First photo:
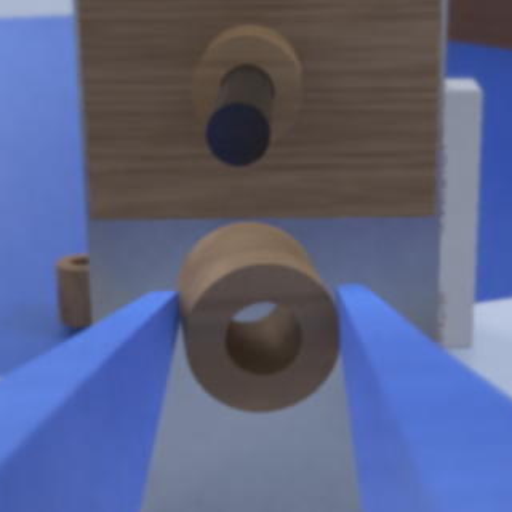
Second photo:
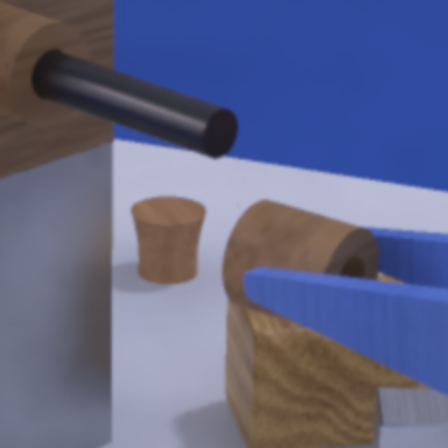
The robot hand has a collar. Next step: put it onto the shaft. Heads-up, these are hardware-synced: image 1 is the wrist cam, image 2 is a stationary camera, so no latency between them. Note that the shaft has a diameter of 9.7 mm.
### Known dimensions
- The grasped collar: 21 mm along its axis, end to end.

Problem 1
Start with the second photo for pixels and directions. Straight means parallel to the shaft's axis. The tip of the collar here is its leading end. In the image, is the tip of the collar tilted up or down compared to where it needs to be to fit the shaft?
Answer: down
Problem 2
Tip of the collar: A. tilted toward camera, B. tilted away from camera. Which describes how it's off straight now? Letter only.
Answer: A
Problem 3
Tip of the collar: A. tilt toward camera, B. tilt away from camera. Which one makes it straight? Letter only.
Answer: B
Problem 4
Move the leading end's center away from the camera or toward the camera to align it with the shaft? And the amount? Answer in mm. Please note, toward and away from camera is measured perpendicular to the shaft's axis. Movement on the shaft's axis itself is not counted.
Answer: 11.3 mm toward
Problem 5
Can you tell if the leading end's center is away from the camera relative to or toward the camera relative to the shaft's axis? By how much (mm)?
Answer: 11.3 mm away
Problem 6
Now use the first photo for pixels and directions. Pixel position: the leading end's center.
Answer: [246, 289]
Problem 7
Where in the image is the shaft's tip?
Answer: [238, 134]
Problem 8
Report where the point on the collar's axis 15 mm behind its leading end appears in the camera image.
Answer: [258, 323]
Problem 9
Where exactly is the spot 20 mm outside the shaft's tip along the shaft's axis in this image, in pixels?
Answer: [232, 161]
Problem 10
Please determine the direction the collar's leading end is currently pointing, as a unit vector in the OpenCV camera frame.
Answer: [-0.16, -0.29, 0.94]
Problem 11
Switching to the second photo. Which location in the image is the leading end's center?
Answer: [253, 252]
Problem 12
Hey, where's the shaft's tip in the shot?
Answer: [220, 133]
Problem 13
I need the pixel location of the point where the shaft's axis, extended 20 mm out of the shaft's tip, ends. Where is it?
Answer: [302, 162]
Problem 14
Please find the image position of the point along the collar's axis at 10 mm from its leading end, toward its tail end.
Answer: [297, 266]
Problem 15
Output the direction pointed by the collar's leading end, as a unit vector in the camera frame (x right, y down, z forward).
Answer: [-0.87, -0.26, 0.42]
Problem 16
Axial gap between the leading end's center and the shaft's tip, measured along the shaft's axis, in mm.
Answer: 8.0 mm
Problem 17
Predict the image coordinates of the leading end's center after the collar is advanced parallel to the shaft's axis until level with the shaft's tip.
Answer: [221, 240]
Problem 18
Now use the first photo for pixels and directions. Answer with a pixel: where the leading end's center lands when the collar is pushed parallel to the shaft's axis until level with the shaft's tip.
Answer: [248, 273]
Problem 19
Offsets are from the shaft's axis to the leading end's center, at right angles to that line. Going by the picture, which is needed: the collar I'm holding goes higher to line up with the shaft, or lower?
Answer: higher
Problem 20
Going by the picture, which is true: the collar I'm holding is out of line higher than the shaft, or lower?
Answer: lower
